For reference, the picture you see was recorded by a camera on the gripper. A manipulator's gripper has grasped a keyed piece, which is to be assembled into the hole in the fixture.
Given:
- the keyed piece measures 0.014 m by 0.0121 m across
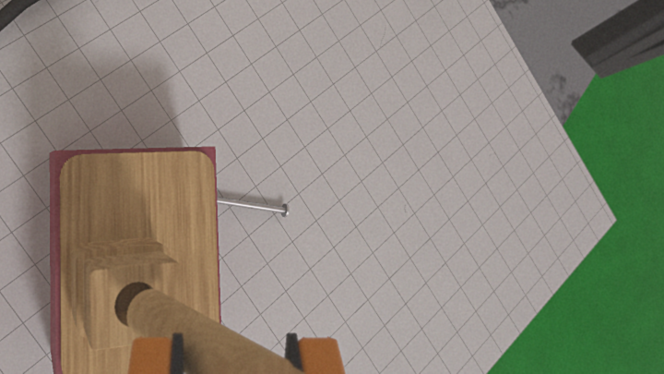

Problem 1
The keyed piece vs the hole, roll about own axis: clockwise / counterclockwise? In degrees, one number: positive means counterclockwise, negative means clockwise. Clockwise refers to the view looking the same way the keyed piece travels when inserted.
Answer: -2

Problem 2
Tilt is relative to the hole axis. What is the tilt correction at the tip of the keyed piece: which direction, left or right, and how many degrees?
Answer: Right, 11°

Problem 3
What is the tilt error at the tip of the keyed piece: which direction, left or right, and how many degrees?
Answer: Left, 11°
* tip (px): [148, 313]
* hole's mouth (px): [136, 304]
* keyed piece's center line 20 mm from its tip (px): [183, 335]
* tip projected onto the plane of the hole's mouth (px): [141, 303]
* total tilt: 11 degrees
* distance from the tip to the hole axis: 1 mm
